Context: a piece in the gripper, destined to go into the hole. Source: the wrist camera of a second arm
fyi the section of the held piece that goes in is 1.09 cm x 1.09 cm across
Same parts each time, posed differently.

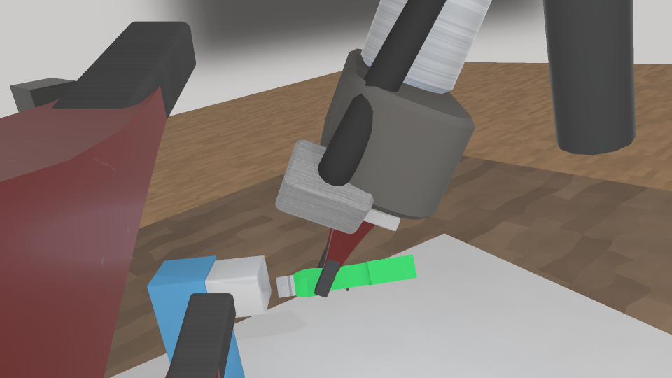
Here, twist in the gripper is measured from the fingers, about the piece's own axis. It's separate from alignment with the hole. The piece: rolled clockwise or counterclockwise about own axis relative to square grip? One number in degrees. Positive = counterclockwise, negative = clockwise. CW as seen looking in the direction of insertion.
-30

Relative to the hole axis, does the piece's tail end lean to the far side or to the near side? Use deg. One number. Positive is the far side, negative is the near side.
6
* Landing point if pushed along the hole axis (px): (267, 288)
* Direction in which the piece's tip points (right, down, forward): [-0.99, 0.15, -0.03]

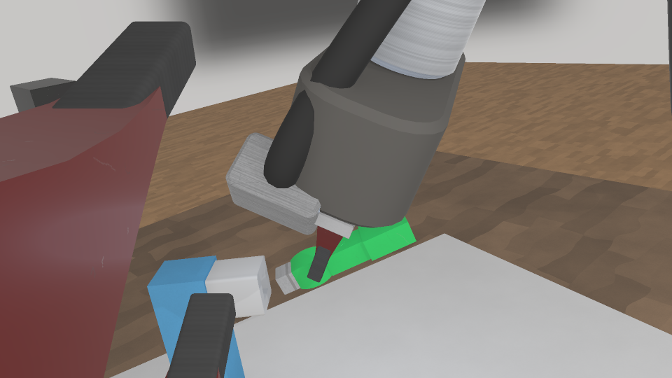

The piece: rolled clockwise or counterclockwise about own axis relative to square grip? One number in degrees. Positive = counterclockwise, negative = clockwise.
5

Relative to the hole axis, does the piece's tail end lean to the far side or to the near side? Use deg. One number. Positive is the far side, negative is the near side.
-3
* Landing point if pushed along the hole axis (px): (263, 283)
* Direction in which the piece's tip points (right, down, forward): [-0.91, 0.42, 0.08]
